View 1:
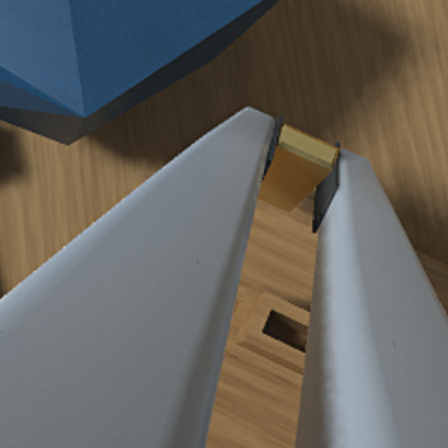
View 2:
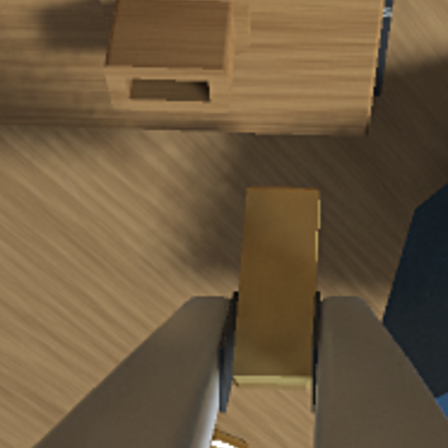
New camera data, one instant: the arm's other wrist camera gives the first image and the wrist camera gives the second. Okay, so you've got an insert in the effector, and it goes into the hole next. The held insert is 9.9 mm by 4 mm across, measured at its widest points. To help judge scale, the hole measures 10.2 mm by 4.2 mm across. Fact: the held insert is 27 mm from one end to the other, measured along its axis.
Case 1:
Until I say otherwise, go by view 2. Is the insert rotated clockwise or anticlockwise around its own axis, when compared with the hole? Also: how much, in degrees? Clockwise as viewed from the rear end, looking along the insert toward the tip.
Anticlockwise, 3 degrees
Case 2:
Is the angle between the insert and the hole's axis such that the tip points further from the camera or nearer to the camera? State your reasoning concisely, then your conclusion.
If it were straight, the insert would be seen about 58° from end-on
It's seen about 63° from end-on
Its rear end leans 63 - 58 = 5° further from the camera, so its tip points nearer to the camera
=> Nearer
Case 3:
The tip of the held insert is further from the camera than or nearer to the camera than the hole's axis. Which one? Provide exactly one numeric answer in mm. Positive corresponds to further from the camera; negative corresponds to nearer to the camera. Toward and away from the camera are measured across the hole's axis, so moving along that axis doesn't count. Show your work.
View 2: tip at (283, 191), hole at (168, 90)
View 1: tip at (268, 193), hole at (291, 332)
Let g be the gap along the axis, d the offset away from view 2's camera, and s the offset to the right in view 2
s ≈ 16.1 mm
In view 2 it looks 11.8 mm out along the axis: 0.8 g + 0.6 d - 0.05 s = 11.8
In view 1 it looks -24.6 mm across the axis (down is positive): -0.76 d - 0.65 s = -24.6
Solving: g = 1.8 mm, d = 18.6 mm
=> +18.6
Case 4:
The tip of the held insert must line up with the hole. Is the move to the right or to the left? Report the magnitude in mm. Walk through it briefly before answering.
Tip at (283, 191), hole at (168, 90)
Gap along the axis ≈ 1.8 mm
Pushed straight in, it lands at (284, 180)
Its miss has a component of 122.7 px to the right
Scale that way ≈ 7.63 px/mm
Offset = 122.7 / 7.63 = 16.1 mm
=> Left, 16.1 mm
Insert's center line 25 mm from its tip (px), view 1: (305, 150)
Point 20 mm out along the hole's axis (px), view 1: (320, 325)
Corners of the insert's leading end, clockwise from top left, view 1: (250, 178), (290, 196), (286, 208), (245, 190)
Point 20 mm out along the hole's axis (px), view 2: (149, 231)
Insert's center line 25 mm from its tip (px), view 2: (273, 367)
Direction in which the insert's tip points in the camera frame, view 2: [0.02, -0.86, 0.51]
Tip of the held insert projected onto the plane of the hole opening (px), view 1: (266, 195)
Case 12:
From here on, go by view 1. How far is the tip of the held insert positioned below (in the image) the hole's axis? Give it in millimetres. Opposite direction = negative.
-23.9
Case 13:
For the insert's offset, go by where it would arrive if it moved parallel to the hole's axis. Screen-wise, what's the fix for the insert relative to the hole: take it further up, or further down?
Take it further down on the screen.
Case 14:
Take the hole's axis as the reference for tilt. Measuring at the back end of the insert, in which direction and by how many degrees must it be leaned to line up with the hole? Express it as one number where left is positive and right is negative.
+3°
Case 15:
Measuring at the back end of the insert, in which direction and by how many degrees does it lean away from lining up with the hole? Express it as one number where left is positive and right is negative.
-3°
